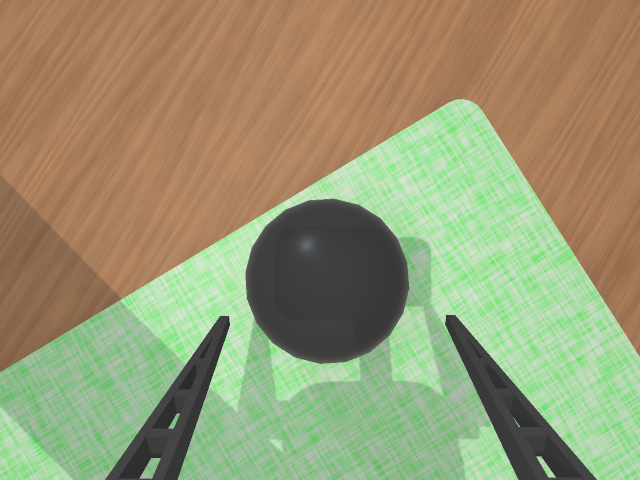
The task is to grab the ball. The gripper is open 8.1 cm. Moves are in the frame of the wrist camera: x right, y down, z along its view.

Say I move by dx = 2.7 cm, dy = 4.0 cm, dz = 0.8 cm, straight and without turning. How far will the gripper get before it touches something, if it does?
All the way
